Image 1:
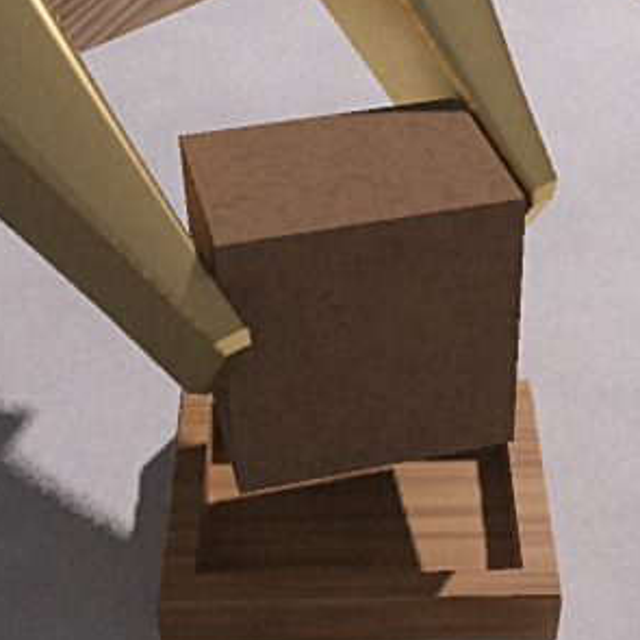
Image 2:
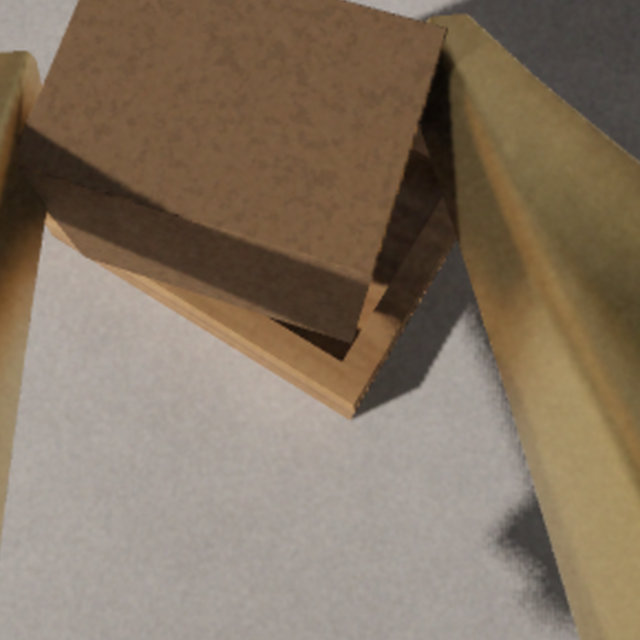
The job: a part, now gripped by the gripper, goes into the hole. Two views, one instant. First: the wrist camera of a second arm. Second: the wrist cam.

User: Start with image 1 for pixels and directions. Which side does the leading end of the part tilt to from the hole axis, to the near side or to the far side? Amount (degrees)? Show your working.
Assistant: If it were straight, the part would be seen about 47° from end-on
It's seen about 51° from end-on
Its rear end leans 51 - 47 = 4° to the far side, so its leading end points to the near side
Answer: 4° to the near side
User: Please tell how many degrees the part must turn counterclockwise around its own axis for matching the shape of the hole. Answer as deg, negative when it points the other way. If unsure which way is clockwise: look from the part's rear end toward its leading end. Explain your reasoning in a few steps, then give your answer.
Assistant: Across its leading end, its midline runs from (221, 429) to (482, 382)
Matched to the hole, that would run from (219, 409) to (488, 401)
So it's rolled about 14° counterclockwise
Answer: -14
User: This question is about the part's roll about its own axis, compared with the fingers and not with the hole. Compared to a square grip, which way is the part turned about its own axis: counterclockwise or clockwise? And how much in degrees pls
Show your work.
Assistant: Across its leading end, its midline runs from (221, 429) to (482, 382)
Square in the fingers, that would run from (242, 462) to (456, 353)
So it's rolled about 23° clockwise
Answer: 23° clockwise
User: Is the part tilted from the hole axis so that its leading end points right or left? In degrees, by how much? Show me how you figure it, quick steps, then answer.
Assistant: Leading end at (354, 405)
30 mm back along its center line: (346, 185)
If it were straight, that would be at (352, 195)
The difference has a component of 5.5 px left
At about 9.51 px/mm, that's 5.5 / 9.51 = 0.6 mm
Its rear end leans asin(0.6 / 30) = 1° that way, so its leading end points right
Answer: 1° right
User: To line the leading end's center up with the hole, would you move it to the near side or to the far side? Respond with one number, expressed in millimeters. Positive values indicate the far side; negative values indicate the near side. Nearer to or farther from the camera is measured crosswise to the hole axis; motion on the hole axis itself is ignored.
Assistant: -5.5
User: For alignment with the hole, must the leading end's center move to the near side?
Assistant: Yes
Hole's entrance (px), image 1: (358, 481)
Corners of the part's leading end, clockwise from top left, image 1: (204, 370), (454, 327), (513, 442), (239, 495)
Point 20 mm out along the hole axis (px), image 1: (357, 354)
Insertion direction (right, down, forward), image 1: [-0.01, 0.75, 0.66]
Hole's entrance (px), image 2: (271, 189)
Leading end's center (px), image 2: (248, 205)
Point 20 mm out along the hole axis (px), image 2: (270, 118)
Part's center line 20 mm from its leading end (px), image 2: (238, 145)
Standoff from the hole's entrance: 7.1 mm
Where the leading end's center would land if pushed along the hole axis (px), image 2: (249, 226)
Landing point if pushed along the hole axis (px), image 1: (354, 448)
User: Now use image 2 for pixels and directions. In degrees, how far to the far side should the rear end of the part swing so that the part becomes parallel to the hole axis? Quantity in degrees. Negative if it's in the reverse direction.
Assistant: 4
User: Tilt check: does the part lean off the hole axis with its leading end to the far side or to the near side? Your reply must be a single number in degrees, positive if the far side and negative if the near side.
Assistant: 4
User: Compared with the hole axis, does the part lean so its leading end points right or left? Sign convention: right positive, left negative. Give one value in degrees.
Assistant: 1
